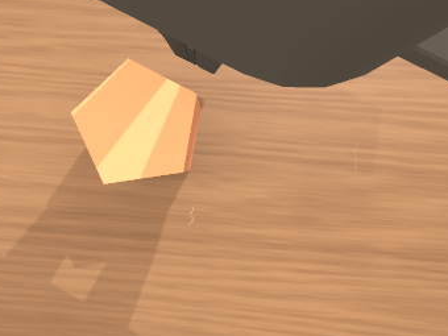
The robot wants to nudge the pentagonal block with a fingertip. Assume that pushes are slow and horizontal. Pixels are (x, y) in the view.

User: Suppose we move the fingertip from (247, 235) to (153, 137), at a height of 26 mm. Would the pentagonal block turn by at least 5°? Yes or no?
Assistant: No
